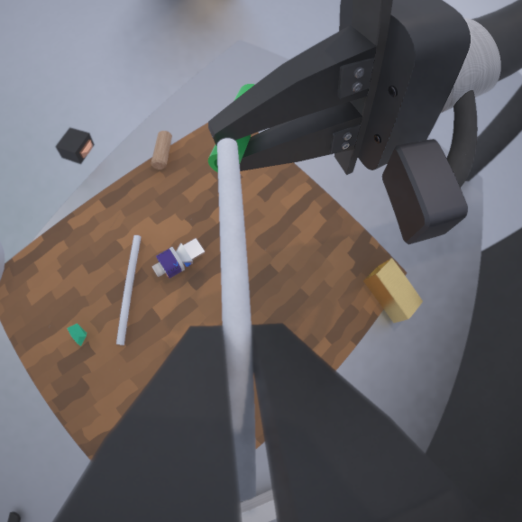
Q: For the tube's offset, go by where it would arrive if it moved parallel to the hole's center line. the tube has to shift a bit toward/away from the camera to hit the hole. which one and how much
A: away, 17 mm
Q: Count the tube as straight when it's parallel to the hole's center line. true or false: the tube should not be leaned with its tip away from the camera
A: true
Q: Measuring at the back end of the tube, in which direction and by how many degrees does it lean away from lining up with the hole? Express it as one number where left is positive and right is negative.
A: -20°
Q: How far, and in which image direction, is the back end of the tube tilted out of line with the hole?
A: 20° to the right
